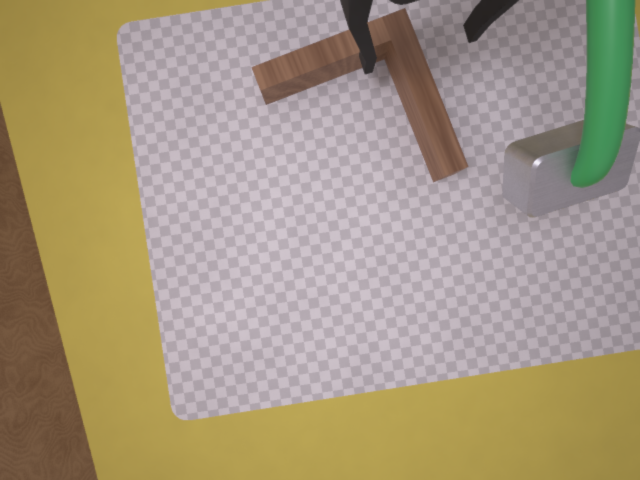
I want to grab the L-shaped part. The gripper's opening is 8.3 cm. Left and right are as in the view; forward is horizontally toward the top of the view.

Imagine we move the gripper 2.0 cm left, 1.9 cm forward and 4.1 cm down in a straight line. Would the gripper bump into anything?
Yes.
